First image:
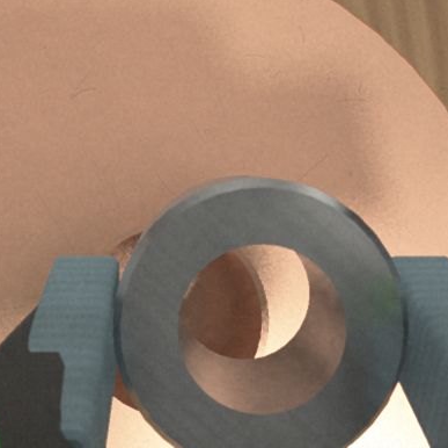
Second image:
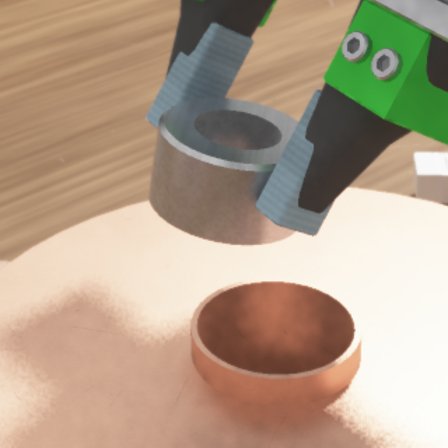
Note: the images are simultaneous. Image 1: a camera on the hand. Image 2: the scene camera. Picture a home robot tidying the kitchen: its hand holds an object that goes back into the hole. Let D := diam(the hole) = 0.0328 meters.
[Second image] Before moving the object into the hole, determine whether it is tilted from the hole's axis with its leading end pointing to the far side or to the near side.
near side
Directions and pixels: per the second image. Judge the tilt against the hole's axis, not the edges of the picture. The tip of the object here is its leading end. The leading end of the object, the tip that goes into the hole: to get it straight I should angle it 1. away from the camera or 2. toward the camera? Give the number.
1
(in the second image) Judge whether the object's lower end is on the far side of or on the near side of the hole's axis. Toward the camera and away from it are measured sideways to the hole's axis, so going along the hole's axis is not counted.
far side
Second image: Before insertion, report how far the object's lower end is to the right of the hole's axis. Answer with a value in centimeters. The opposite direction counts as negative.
-1.00
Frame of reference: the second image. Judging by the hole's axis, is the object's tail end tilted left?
no
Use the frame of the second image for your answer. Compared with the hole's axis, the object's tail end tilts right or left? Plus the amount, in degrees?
right, 9°
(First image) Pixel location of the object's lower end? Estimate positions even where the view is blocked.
[243, 292]
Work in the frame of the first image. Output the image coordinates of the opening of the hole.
[171, 319]
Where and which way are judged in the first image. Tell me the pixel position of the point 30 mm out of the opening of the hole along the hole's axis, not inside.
[185, 347]
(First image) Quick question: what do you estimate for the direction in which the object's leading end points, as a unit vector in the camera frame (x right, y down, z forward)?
[0.00, 0.01, 1.00]
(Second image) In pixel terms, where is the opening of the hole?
[275, 325]
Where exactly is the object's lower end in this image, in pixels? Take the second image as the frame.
[225, 204]
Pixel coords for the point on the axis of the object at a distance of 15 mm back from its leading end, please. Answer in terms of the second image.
[236, 138]
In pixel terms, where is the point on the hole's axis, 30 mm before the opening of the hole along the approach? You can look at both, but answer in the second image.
[274, 197]
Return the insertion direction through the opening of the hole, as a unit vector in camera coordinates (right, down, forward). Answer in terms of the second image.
[0.04, 0.95, 0.31]
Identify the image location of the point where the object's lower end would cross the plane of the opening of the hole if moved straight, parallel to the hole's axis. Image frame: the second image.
[227, 316]
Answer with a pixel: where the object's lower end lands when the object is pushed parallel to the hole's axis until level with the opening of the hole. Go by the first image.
[216, 281]
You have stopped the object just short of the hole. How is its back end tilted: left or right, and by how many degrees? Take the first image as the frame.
Left, 4°
